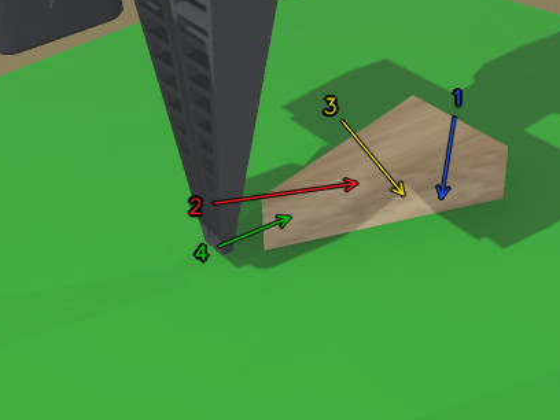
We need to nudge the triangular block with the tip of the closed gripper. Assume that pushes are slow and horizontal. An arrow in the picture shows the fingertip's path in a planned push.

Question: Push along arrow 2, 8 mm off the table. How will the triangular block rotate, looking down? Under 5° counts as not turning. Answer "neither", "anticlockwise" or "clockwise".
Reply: anticlockwise
